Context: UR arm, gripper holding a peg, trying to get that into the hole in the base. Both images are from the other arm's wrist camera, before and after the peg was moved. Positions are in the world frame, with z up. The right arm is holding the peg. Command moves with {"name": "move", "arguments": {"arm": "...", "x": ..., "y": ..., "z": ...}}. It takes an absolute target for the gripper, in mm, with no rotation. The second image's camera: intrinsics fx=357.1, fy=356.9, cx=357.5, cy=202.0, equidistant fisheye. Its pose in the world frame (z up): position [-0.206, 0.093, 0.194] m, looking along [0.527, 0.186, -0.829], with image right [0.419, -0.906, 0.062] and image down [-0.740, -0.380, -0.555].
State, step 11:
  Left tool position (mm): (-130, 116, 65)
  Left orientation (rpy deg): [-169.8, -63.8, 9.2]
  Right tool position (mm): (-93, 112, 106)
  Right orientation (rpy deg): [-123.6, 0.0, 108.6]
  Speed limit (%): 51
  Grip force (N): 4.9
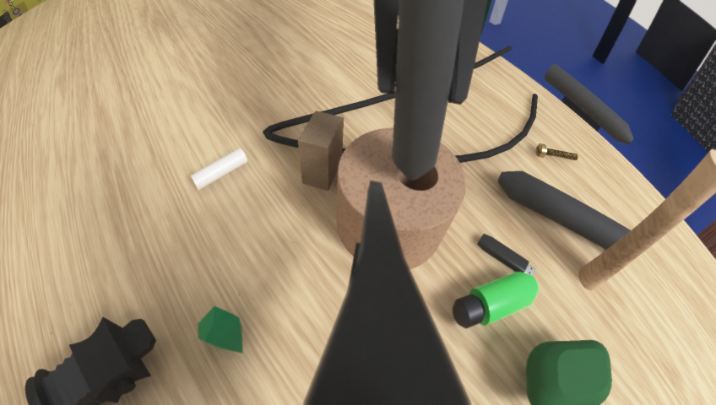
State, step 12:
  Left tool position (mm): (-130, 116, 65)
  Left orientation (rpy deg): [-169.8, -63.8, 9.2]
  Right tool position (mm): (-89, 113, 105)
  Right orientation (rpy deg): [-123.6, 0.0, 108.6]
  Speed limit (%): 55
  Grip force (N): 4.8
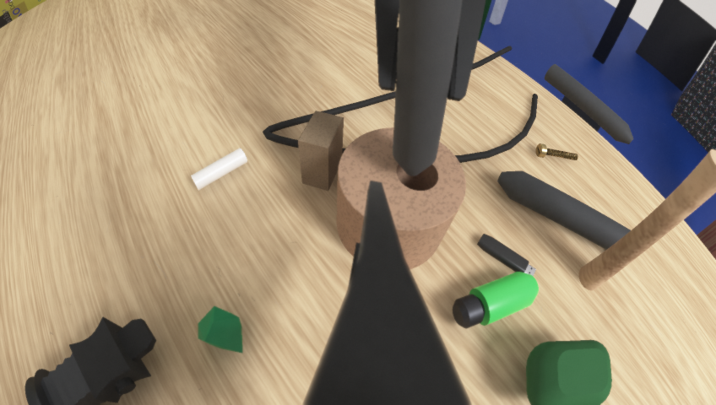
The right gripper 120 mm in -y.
{"name": "move", "arguments": {"arm": "right", "x": -89, "y": -7, "z": 105}}
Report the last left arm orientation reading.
[-169.8, -63.8, 9.2]
